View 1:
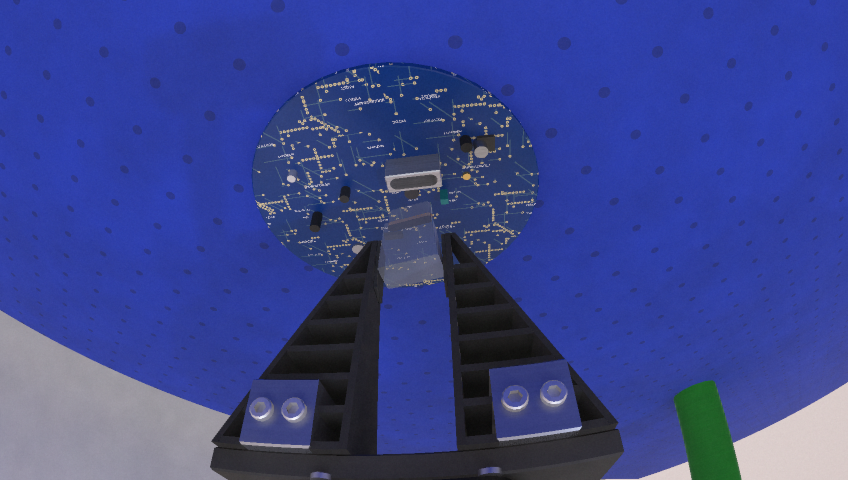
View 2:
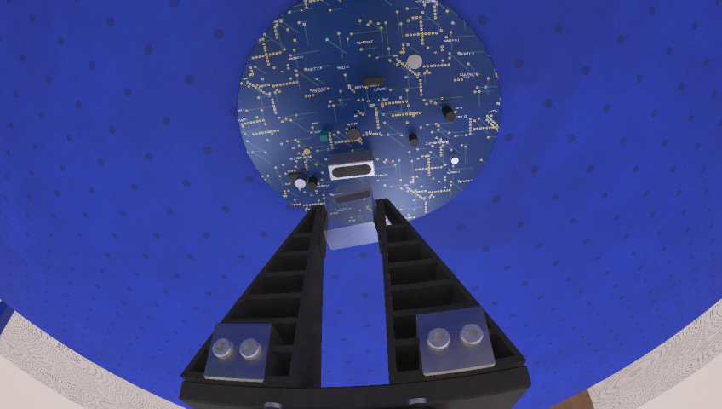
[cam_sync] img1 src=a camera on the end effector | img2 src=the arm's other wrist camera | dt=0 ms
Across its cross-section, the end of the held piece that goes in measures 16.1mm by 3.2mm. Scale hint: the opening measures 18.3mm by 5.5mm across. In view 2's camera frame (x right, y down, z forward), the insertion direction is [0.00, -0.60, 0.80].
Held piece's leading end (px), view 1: [409, 209]
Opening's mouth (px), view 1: [413, 182]
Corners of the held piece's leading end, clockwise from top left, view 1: [388, 211], [428, 200], [430, 207], [391, 217]
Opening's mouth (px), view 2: [351, 170]
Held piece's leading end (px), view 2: [354, 185]
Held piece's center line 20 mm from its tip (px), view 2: [352, 216]
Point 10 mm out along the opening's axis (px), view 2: [351, 182]
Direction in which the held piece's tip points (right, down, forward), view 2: [0.02, -0.65, 0.76]
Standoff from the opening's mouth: 13.7 mm
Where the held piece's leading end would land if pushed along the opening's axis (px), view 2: [354, 168]
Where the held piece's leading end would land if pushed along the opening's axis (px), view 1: [409, 184]
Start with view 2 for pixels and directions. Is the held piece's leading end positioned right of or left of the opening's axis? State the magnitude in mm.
1.5 mm right
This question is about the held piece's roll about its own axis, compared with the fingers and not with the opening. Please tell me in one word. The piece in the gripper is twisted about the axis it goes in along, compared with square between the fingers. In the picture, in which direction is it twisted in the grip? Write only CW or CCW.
CCW
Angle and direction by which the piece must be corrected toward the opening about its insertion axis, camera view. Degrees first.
9° clockwise
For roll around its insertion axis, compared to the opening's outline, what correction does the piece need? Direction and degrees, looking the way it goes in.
Clockwise 9°
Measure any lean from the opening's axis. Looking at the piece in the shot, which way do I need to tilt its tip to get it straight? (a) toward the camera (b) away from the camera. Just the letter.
b
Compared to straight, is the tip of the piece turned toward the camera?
Yes
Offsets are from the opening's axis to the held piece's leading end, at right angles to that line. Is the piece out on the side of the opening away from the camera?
No
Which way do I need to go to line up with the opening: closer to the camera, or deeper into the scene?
Deeper into the scene.
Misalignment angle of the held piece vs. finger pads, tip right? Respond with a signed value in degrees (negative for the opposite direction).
2
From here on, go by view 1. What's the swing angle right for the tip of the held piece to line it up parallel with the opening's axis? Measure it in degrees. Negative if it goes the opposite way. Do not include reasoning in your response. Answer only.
1
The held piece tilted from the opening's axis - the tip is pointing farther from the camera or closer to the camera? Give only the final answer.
Farther
